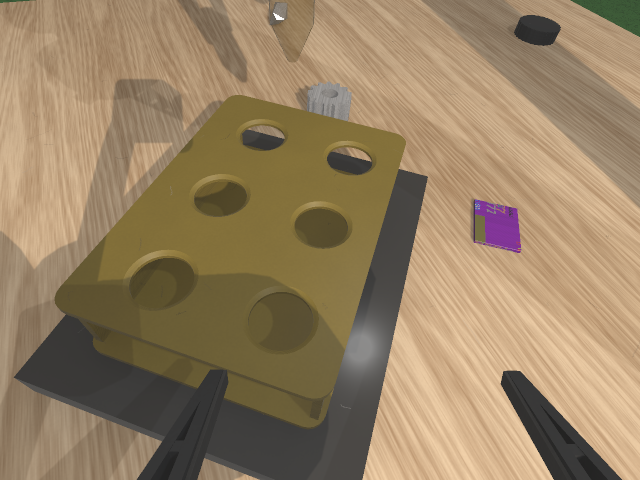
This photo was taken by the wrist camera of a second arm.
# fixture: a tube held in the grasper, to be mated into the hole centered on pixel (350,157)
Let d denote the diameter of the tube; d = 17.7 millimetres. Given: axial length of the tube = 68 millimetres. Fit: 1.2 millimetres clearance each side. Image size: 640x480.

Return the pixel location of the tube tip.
(292, 59)

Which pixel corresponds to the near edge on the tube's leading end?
(291, 62)

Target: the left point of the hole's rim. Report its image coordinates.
(327, 155)

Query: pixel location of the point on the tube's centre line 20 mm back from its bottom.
(291, 10)

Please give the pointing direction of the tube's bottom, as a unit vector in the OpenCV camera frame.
[-0.05, 0.59, 0.81]

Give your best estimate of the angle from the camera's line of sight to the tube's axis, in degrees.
60.7 degrees

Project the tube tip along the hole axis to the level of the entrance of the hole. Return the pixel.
(291, 109)

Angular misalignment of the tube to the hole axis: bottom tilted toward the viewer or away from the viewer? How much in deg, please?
Away, 2.7 degrees

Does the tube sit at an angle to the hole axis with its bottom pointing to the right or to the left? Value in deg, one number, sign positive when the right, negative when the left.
1.3

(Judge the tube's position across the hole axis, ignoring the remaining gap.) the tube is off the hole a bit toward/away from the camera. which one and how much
away, 32 mm

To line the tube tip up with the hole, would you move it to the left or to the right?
Right

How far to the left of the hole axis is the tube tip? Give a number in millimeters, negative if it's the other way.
28
